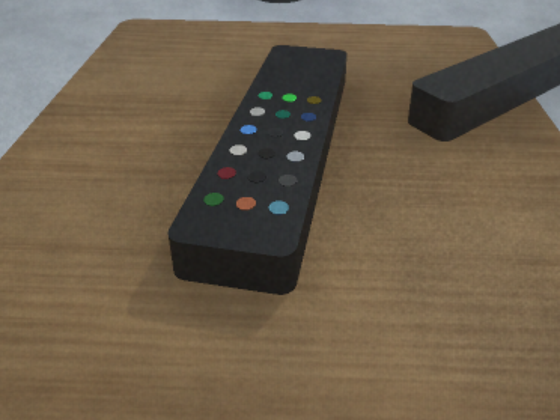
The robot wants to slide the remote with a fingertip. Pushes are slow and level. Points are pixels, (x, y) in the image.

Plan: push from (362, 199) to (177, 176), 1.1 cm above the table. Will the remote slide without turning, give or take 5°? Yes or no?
No
